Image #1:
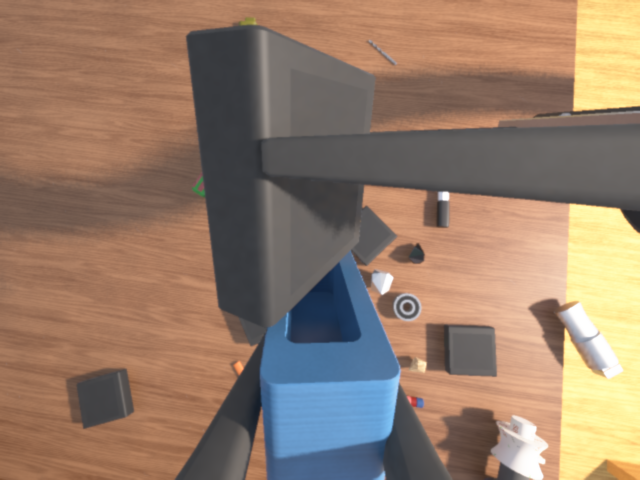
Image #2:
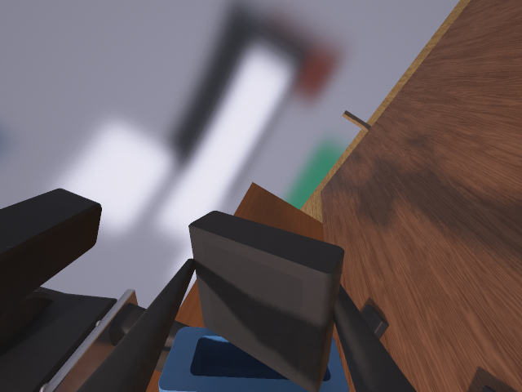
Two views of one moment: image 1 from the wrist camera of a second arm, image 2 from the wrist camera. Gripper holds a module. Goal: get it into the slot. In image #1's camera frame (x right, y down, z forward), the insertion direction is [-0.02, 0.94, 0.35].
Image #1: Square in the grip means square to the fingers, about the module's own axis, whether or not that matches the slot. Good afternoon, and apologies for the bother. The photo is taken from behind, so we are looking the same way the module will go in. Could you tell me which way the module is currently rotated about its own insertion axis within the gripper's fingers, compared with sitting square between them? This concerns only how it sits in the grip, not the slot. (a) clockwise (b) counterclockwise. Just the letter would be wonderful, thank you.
a

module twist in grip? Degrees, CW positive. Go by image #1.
+31°

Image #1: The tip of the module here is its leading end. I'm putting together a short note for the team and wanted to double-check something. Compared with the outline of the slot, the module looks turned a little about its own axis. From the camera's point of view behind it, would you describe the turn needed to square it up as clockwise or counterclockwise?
Counterclockwise

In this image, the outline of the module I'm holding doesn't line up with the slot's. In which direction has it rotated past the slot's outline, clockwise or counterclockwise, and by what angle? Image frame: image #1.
Clockwise, 31°.

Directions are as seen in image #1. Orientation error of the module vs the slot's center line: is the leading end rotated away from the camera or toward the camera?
away

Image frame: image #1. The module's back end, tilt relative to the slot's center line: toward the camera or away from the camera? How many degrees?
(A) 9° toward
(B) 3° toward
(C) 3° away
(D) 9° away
B

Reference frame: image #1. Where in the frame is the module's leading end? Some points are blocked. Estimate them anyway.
[303, 267]

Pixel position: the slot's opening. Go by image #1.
[317, 279]

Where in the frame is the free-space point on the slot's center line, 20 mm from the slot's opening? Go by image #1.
[318, 224]

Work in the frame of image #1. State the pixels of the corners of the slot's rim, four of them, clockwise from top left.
[291, 246], [334, 245], [363, 341], [284, 343]

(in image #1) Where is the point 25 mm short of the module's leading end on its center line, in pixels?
[305, 195]

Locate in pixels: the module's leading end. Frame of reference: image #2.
[261, 340]

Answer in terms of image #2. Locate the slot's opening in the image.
[260, 356]

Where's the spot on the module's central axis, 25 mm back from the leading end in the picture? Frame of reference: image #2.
[260, 302]

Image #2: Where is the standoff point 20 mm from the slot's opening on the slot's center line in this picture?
[262, 326]

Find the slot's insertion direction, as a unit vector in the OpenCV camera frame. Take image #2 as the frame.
[-0.04, 0.93, 0.37]

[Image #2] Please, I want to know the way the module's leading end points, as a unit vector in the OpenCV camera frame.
[0.02, 0.92, 0.39]

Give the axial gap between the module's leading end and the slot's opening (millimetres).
4.6

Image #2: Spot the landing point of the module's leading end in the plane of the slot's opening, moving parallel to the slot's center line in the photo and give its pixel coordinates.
[260, 347]

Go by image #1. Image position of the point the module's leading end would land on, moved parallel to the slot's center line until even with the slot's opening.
[303, 280]
